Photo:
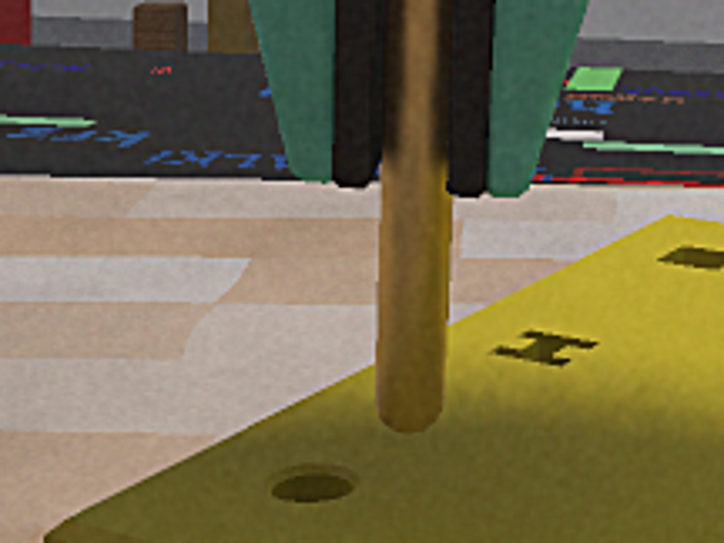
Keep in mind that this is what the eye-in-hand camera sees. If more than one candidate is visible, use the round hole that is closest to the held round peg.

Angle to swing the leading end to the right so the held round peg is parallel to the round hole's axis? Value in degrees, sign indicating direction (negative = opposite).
1

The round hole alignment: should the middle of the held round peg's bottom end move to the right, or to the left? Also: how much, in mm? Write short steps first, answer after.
Leading end at [408, 427], round hole at [312, 482]
Gap along the axis ≈ 3.7 mm
Pushed straight in, it lands at [407, 483]
Its miss has a component of 95.5 px to the right
Scale that way ≈ 16.15 px/mm
Offset = 95.5 / 16.15 = 5.9 mm
=> left, 5.9 mm

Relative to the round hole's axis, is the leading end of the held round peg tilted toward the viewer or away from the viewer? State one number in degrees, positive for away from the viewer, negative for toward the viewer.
13

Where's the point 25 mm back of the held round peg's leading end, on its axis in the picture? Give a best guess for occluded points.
[422, 58]

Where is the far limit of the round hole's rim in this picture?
[313, 466]

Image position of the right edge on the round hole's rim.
[353, 481]

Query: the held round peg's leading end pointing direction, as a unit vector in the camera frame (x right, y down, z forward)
[-0.08, 0.94, 0.32]
